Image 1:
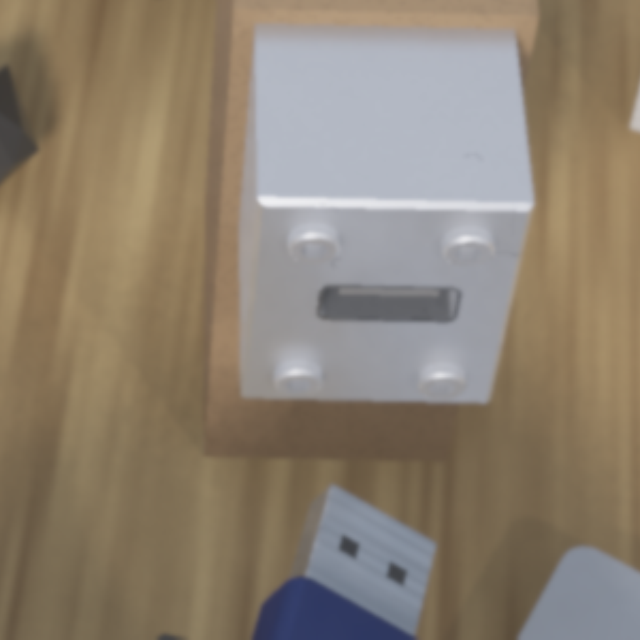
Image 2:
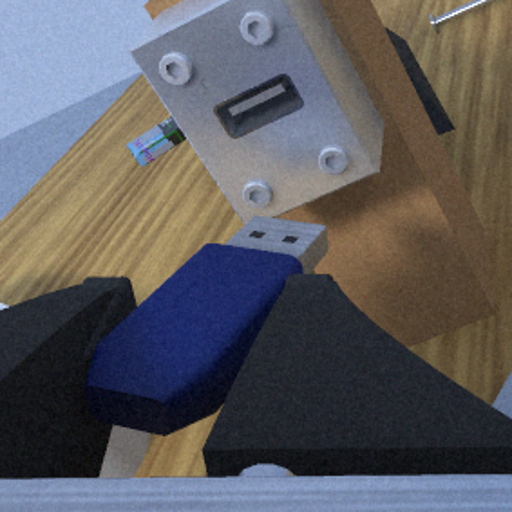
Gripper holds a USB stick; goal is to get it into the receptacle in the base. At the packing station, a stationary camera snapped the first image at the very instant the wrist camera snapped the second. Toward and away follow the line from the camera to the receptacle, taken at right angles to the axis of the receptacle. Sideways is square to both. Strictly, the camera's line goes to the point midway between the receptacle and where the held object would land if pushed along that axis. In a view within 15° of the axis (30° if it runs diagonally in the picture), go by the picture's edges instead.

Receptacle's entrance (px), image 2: (258, 106)
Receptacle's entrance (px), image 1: (388, 303)
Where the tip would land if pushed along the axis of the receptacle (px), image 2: (303, 189)

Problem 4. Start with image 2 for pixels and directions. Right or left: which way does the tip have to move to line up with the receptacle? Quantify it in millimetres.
Left, 11 mm

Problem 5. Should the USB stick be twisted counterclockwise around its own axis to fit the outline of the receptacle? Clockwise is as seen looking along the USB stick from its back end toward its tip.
Yes
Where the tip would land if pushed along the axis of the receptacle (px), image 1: (367, 388)
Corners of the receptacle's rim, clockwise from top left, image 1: (324, 286), (458, 289), (452, 319), (320, 317)
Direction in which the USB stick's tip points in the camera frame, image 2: [0.30, -0.52, 0.80]
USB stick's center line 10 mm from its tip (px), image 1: (351, 608)
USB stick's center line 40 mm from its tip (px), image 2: (143, 392)
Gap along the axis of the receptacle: 15 mm
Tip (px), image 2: (291, 232)
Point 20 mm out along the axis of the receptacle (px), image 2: (235, 160)
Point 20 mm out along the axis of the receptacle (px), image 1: (399, 492)

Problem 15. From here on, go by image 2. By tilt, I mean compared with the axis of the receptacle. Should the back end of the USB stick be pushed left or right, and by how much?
Right, 16°

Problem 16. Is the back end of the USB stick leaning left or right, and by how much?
Left, 16°
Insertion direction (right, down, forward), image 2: [0.00, -0.56, 0.83]
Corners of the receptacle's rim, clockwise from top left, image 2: (214, 109), (285, 75), (302, 104), (233, 137)
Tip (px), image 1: (373, 522)

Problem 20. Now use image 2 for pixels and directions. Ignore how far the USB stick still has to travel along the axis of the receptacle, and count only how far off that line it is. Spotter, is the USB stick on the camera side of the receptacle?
No

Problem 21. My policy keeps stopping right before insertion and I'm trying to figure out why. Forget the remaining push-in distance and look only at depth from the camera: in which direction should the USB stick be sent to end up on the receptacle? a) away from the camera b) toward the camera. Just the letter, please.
b
